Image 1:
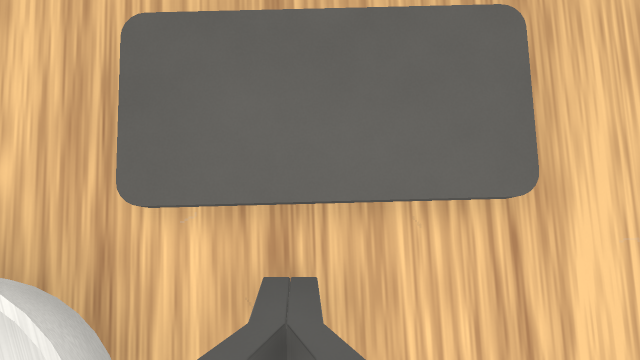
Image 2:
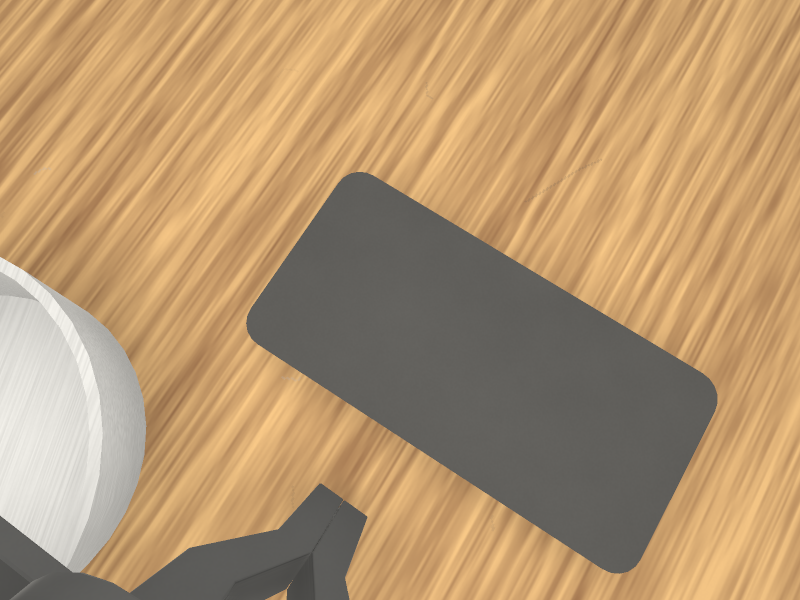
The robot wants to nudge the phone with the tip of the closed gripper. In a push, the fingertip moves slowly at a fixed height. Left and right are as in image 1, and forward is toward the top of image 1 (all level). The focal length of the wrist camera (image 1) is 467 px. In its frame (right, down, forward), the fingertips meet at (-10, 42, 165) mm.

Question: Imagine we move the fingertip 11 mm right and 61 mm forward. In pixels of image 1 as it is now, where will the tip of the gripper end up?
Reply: (321, 129)

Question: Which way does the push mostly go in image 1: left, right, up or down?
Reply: up

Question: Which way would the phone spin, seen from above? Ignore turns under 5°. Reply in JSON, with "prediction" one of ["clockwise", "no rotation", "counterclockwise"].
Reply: {"prediction": "no rotation"}
